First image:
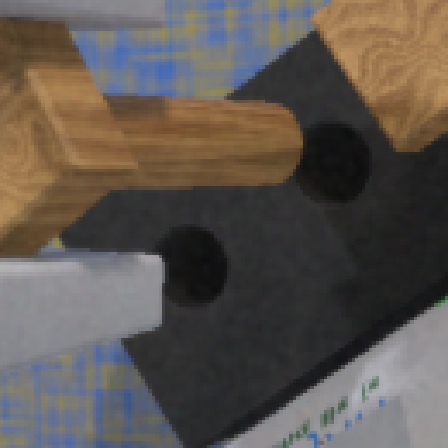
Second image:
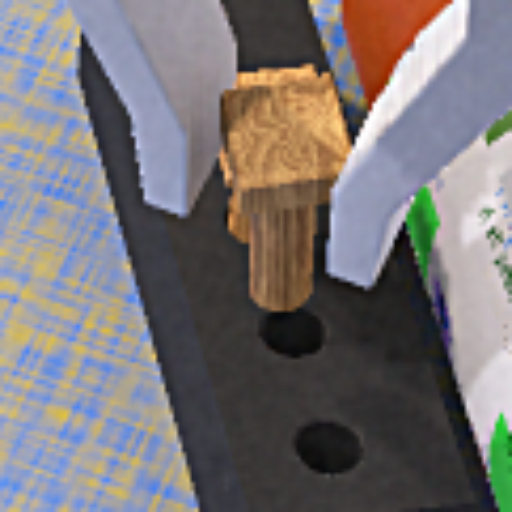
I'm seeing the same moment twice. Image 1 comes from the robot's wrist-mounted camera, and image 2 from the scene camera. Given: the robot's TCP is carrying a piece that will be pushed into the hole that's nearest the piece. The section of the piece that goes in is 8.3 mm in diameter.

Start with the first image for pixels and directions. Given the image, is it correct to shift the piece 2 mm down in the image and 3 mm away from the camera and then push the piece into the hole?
Not yet. That move goes the wrong way. Tilt the piece's back end 12 degrees toward the camera, pivoting on its leading end. Shift the piece 2 mm down in the image and 3 mm toward the camera. Then guide it straight in.
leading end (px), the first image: (268, 143)
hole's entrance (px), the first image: (330, 164)
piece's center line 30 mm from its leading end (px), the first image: (58, 140)
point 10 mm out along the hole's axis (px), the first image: (294, 164)
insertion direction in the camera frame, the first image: [0.31, 0.00, 0.95]
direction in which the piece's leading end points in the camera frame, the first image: [0.50, -0.01, 0.86]
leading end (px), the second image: (279, 284)
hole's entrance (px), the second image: (293, 330)
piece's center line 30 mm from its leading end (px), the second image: (285, 165)
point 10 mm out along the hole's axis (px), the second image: (300, 280)
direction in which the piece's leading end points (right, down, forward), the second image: [0.09, 0.58, 0.81]
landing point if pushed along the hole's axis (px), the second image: (272, 338)
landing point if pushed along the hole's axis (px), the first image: (308, 145)
